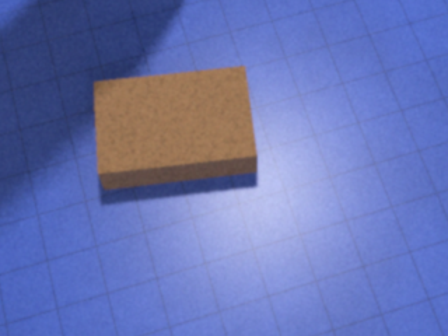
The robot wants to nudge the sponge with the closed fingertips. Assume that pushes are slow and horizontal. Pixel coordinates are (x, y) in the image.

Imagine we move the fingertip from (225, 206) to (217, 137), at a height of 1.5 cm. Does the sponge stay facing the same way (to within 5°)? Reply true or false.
false
